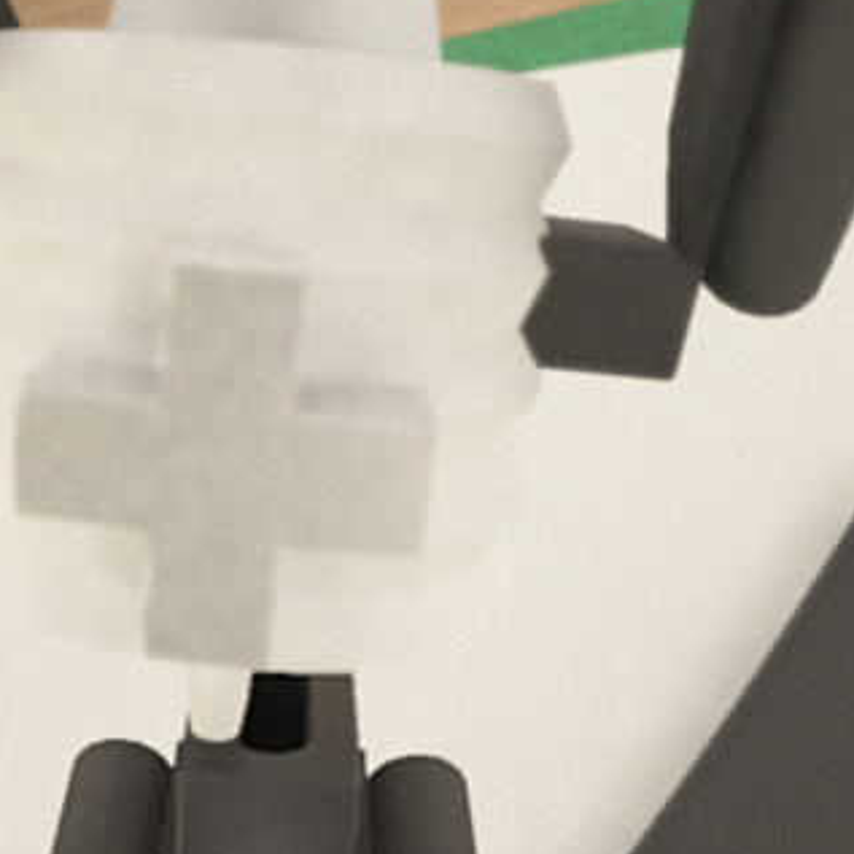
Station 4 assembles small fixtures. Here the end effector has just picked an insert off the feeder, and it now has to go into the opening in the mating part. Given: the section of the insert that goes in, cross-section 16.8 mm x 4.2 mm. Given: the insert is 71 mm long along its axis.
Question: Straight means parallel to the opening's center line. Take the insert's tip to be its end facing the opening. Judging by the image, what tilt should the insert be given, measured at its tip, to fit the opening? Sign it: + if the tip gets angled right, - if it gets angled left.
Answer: 3°
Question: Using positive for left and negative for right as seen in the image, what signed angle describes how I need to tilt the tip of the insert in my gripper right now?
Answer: -3°
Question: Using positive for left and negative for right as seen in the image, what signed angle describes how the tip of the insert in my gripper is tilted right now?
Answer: 3°
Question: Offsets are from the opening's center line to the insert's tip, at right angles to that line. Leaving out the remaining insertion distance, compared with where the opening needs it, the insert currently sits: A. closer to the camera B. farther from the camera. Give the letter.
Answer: A
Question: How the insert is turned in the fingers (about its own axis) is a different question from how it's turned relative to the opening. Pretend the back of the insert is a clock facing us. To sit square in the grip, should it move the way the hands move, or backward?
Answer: It should move the way the hands move, 10°.
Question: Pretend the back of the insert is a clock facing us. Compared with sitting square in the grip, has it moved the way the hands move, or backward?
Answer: It has moved backward, 10°.
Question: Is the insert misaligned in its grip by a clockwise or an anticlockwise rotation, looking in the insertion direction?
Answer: Anticlockwise
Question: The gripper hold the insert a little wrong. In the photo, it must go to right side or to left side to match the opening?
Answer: Right side
